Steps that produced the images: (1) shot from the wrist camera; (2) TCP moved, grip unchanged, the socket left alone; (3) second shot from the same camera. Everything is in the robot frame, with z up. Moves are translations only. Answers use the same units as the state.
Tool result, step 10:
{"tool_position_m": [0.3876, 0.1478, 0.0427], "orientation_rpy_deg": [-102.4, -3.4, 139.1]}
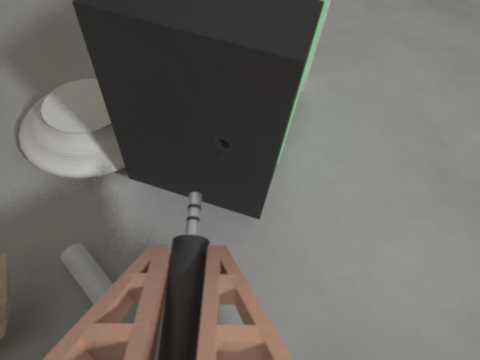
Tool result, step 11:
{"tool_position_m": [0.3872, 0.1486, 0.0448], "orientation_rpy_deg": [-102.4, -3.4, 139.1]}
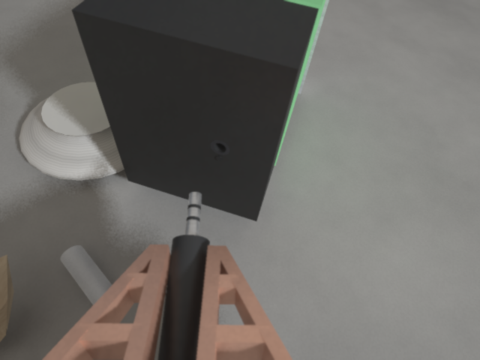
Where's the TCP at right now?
[0.3872, 0.1486, 0.0448]
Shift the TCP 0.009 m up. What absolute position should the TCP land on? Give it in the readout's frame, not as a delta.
[0.3872, 0.1486, 0.0538]
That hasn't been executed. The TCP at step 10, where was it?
[0.3876, 0.1478, 0.0427]
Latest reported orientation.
[-102.4, -3.4, 139.1]
